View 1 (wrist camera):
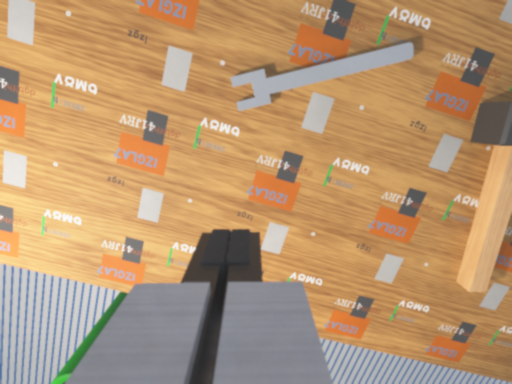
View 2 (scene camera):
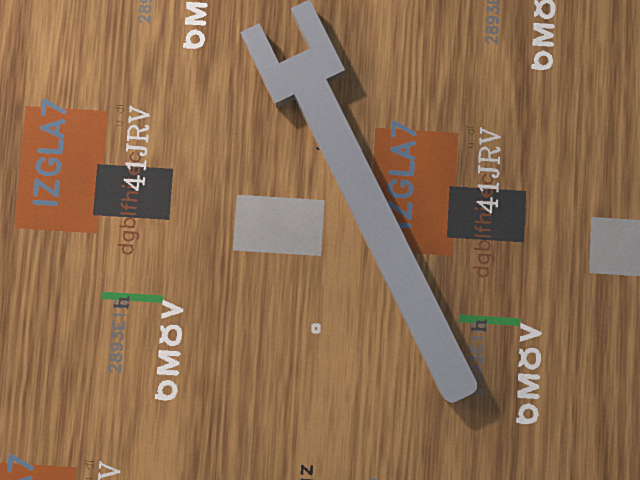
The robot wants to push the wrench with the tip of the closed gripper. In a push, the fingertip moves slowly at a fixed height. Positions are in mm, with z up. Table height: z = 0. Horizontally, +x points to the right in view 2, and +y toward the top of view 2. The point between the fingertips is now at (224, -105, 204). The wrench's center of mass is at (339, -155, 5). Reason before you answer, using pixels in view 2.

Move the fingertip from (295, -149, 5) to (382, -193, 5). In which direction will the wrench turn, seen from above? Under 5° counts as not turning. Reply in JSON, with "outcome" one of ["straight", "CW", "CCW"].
Center of mass: (358, 186)
Path: (259, 173) to (453, 271)
Looking along the push, its line passes 15 mm right of the center of mass.
Pushing on the right turns it counterclockwise.
Answer: {"outcome": "CCW"}
